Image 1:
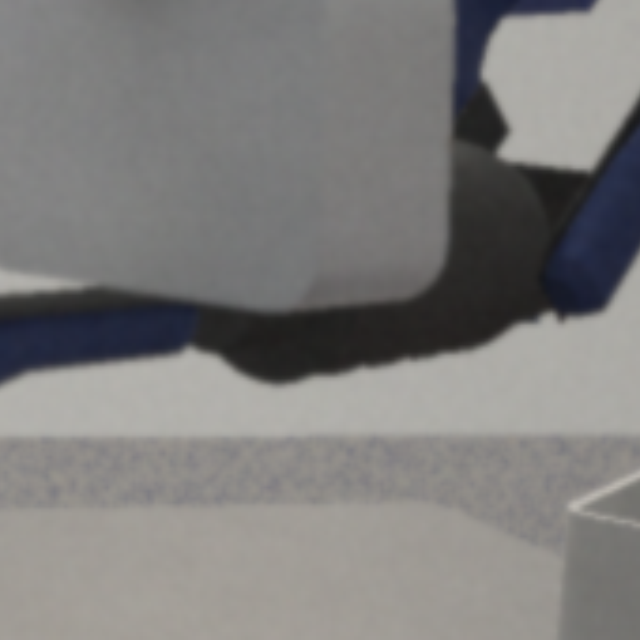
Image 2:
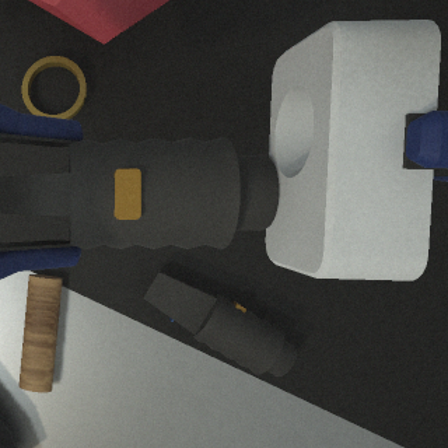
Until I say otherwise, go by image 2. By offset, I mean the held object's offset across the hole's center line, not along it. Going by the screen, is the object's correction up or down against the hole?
The correction is up on the screen.

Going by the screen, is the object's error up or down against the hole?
The error is down on the screen.

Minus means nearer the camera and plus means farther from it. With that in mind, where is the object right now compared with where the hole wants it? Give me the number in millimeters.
+12 mm
